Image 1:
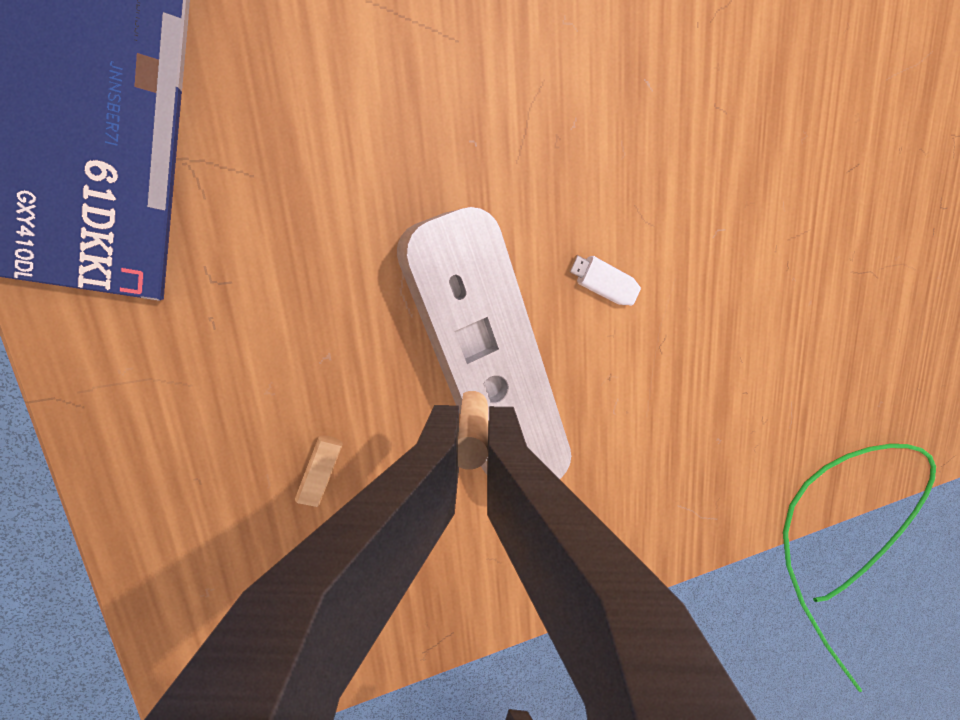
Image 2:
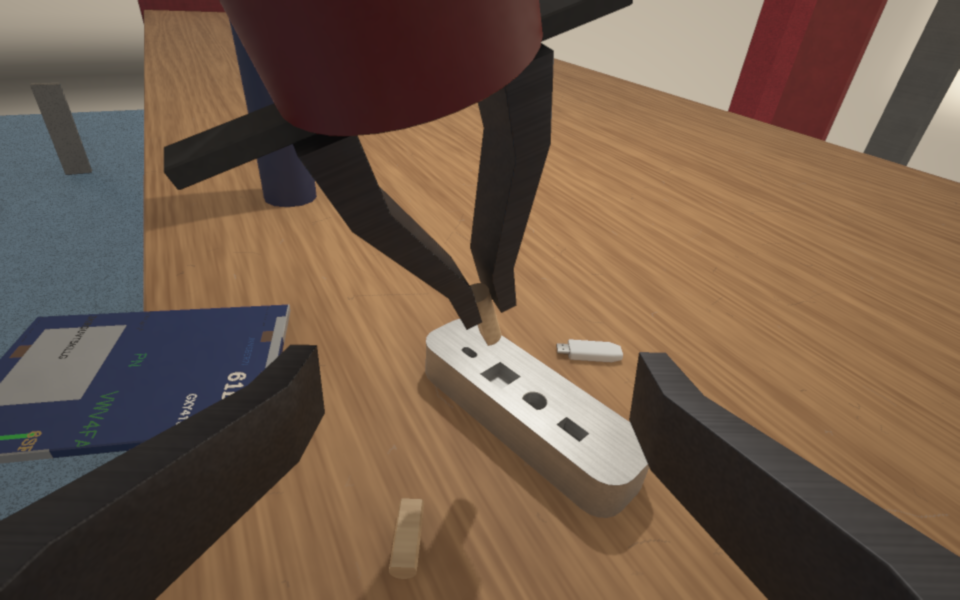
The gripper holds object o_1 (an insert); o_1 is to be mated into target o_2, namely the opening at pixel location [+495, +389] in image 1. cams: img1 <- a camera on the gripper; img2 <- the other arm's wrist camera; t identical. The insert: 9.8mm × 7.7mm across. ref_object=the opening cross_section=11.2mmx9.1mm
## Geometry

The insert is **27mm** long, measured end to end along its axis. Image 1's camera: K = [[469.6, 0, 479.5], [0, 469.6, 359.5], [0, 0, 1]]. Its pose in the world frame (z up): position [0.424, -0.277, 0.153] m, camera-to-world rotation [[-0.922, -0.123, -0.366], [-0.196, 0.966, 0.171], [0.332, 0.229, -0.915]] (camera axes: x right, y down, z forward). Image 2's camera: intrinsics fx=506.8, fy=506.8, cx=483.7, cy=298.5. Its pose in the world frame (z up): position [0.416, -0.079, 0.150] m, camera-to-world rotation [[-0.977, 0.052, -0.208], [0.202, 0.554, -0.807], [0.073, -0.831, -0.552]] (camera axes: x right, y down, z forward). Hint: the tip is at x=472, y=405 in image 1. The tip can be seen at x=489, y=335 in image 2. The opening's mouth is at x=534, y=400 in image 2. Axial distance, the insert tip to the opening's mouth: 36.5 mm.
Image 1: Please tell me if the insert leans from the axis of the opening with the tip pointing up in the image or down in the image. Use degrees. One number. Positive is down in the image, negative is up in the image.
-8
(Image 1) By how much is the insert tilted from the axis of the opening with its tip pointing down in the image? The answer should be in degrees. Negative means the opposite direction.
-8
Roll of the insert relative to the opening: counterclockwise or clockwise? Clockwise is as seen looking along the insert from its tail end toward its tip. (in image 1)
Clockwise
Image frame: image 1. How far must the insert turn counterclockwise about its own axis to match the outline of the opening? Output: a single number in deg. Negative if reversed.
20
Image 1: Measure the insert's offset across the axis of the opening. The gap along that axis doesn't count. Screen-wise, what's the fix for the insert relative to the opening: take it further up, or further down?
Take it further down on the screen.
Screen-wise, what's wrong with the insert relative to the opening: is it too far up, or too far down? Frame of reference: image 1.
It's too far up on the screen.
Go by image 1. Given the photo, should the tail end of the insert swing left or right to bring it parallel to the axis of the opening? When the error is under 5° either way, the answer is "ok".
Right
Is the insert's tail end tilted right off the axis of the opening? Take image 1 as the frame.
No
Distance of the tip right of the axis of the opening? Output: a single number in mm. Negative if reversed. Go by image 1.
-22.0
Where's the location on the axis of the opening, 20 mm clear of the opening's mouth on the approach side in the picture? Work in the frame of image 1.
x=515, y=405
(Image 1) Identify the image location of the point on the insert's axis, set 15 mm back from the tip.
x=470, y=429
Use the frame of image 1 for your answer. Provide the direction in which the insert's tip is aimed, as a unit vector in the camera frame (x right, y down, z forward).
[0.01, -0.37, 0.93]
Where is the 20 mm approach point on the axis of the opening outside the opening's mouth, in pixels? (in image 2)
x=540, y=367
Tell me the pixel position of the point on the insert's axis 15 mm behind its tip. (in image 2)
x=482, y=313
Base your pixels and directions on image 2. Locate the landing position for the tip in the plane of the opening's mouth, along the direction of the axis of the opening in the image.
x=483, y=399
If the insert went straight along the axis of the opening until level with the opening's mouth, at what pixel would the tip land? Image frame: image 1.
x=441, y=374
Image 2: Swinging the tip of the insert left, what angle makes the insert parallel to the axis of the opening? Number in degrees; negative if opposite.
13
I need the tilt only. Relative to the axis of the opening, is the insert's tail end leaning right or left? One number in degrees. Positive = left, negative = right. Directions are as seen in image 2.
13
